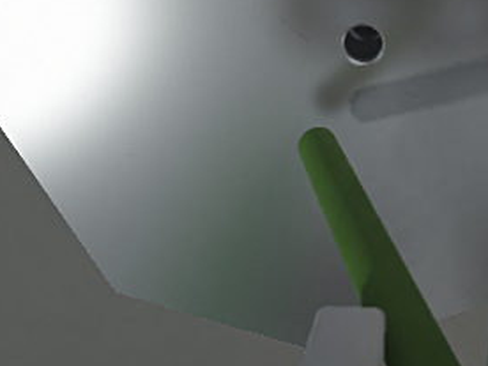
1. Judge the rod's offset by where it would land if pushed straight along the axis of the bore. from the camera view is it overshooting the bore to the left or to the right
to the left
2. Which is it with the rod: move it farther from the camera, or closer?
Move it closer to the camera, 18 mm.
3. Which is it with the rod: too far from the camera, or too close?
Too far from the camera, 18 mm.
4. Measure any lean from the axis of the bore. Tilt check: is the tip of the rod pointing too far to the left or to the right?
left
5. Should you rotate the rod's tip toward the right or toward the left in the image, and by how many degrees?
Toward the right, 17.9°
